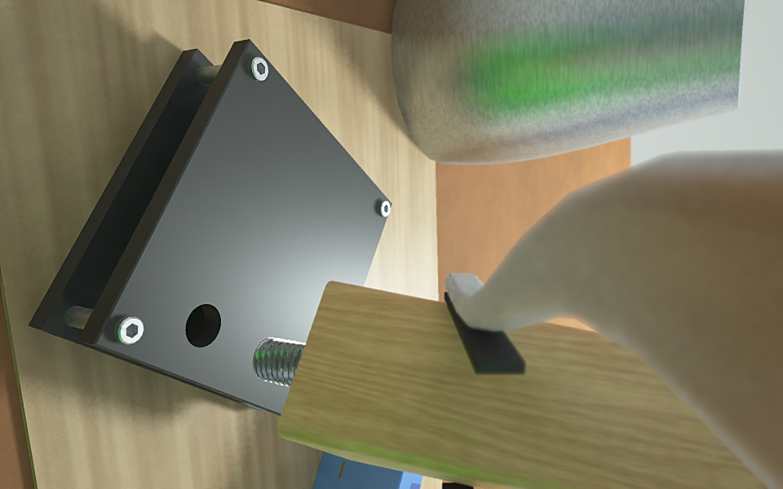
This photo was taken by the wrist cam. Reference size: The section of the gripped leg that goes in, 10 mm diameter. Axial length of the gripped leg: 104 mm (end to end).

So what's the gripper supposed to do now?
Shift the gripped leg 4.2 mm toward the top of the picture. Then guide it straight in.
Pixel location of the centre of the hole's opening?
(203, 325)
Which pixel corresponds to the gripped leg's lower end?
(266, 358)
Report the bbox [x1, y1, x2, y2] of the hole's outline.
[185, 303, 221, 347]
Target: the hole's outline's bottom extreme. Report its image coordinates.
(197, 347)
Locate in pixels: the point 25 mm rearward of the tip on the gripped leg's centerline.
(357, 377)
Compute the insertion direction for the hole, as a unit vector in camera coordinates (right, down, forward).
[-0.84, -0.07, 0.53]
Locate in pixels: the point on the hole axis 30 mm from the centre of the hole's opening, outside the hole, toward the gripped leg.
(292, 345)
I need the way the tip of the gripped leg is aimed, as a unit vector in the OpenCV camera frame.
[-0.86, -0.05, 0.51]
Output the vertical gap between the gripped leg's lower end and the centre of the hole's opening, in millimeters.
23.9
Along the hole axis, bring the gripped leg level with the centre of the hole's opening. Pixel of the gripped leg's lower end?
(197, 341)
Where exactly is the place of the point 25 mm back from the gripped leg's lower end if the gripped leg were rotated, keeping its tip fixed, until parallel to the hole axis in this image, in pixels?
(355, 380)
